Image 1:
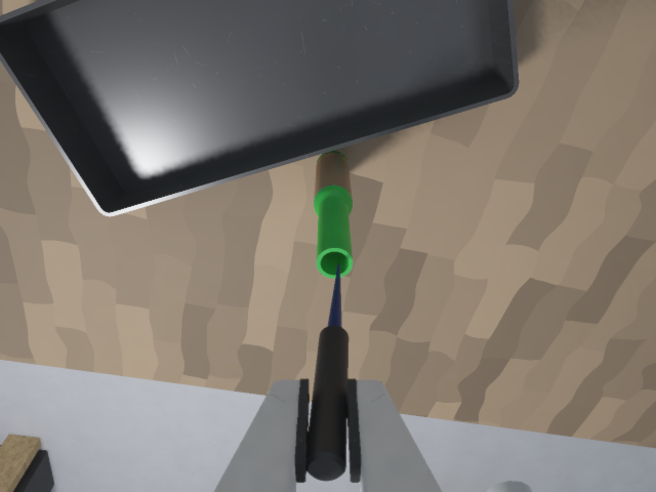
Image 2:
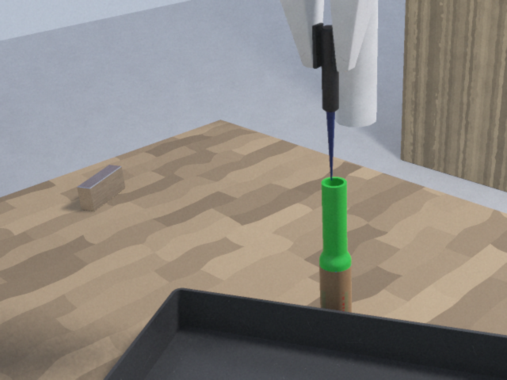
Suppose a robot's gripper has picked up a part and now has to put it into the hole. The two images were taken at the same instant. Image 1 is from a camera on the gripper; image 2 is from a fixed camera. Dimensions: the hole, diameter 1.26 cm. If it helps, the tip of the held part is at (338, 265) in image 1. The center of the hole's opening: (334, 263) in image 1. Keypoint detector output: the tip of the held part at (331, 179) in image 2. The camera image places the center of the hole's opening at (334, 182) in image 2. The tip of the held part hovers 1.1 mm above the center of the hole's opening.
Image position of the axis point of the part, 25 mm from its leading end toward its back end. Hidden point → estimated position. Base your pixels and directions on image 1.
(336, 296)
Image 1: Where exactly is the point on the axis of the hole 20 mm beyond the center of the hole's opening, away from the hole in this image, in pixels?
(335, 291)
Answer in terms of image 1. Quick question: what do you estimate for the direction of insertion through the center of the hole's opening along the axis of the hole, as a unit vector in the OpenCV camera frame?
[0.00, -0.52, 0.85]
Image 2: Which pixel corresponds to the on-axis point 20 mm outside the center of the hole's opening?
(333, 153)
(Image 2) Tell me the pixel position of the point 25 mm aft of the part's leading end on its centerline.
(331, 145)
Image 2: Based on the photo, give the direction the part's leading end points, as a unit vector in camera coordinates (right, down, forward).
[0.07, 0.85, 0.52]
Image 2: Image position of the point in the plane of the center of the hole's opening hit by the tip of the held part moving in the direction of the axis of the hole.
(331, 181)
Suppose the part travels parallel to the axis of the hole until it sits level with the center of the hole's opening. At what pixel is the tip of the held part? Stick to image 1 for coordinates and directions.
(338, 263)
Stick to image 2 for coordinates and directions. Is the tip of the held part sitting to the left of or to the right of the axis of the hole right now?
left
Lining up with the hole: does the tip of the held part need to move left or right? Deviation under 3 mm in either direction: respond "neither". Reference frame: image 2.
neither
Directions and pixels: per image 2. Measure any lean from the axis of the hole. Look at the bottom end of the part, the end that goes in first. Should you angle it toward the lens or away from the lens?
toward
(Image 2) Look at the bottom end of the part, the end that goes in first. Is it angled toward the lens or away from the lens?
away
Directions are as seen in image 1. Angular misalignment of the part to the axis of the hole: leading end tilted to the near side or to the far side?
far side
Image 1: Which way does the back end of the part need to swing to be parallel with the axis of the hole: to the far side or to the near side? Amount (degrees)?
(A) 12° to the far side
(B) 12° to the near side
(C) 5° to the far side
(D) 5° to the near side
C
